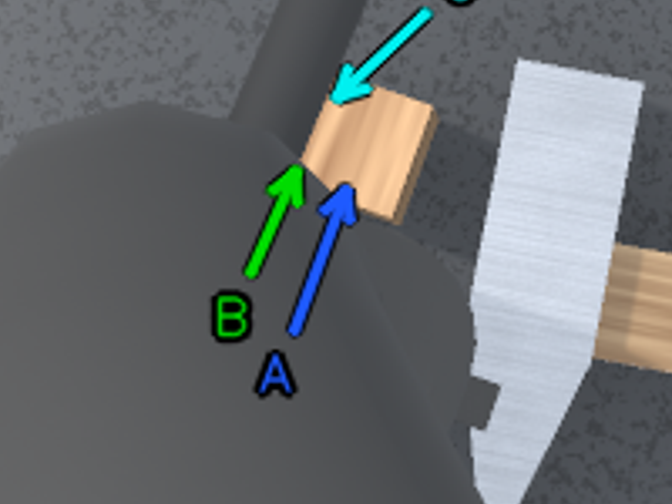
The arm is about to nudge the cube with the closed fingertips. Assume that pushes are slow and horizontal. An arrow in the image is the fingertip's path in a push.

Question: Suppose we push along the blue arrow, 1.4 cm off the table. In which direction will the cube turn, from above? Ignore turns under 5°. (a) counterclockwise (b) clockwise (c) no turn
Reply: c
